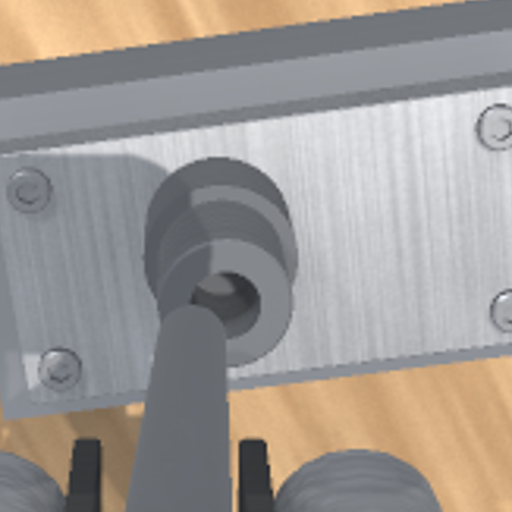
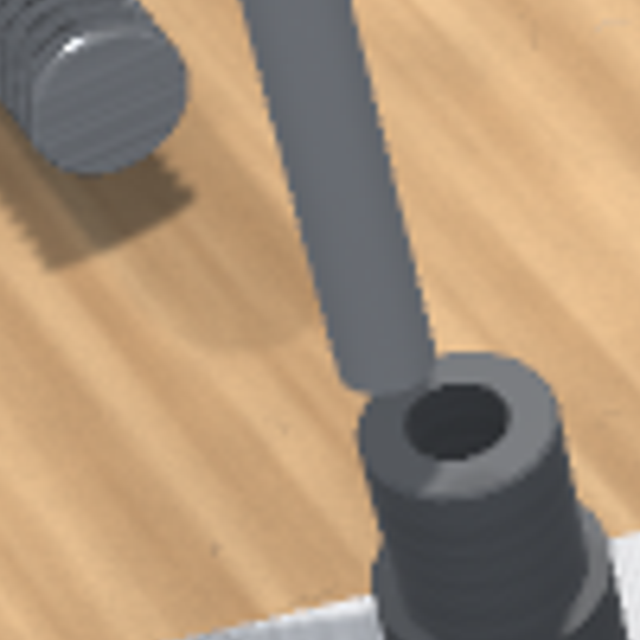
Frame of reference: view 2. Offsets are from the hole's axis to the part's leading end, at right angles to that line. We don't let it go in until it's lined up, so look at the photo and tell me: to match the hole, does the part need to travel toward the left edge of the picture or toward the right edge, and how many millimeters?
Toward the right edge, 4.4 mm
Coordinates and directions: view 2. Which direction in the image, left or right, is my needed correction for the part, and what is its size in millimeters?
Right, 4.4 mm
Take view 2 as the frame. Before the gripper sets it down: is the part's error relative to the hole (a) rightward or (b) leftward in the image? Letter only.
b
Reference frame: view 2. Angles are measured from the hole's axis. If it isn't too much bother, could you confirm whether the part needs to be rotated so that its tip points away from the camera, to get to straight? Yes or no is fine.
Yes
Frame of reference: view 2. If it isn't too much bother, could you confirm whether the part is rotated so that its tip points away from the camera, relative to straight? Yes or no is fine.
No
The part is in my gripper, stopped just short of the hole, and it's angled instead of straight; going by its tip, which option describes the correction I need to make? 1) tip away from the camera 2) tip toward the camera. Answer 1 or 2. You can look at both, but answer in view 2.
1
